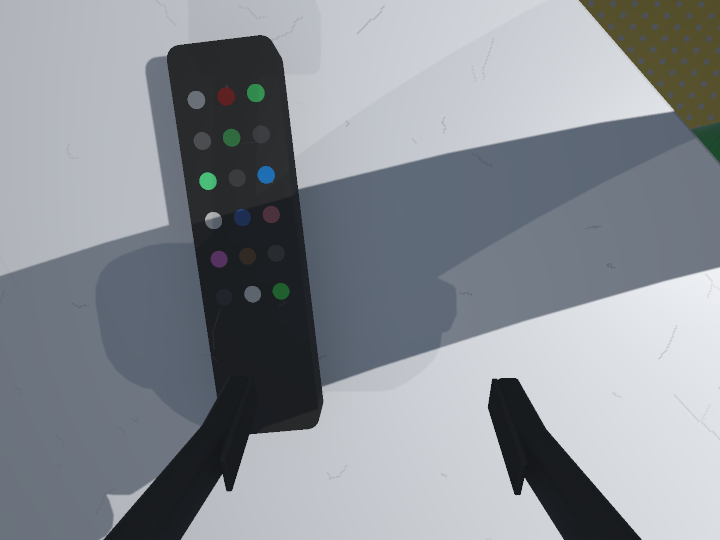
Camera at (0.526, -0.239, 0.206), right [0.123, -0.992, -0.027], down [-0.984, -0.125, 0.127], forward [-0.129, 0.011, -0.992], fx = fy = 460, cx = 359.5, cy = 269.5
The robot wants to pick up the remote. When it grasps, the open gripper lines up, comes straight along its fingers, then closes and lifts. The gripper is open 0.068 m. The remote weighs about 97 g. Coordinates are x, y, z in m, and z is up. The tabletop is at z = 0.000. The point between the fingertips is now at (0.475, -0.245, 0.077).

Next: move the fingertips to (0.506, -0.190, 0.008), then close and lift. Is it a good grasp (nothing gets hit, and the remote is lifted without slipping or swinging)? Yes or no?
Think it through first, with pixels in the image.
Open fingertips: (176, 245) and (331, 245)
Their height above the table: 0.008 m
Way in: clear.
The fingers overlap it by 0.012 m from their tips.
Width at the pads: 0.044 m
Once gripped, the pads press on it about 5° from head-on.
Weight: about 97 g
Center of mass: (251, 245)
The pads can hold that.
Answer: Yes
